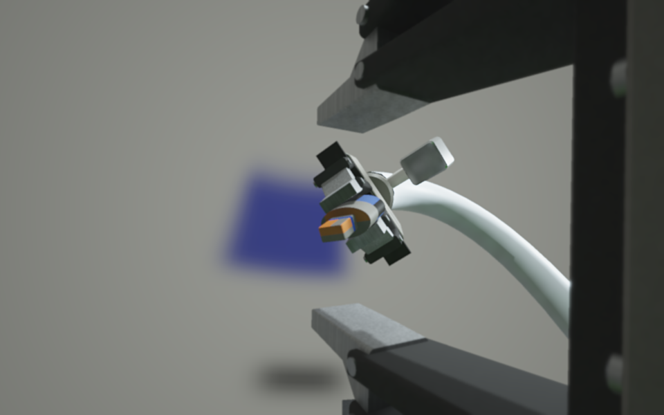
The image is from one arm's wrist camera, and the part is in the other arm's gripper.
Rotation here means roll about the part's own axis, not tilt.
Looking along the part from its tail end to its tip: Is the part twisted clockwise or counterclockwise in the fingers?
Counterclockwise
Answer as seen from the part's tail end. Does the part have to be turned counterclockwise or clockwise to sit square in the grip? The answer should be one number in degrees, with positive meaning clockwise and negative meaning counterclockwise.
+21.0
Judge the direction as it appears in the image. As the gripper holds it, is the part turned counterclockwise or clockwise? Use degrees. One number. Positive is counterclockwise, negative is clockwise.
-21.0
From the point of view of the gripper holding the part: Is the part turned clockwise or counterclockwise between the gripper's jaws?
Counterclockwise
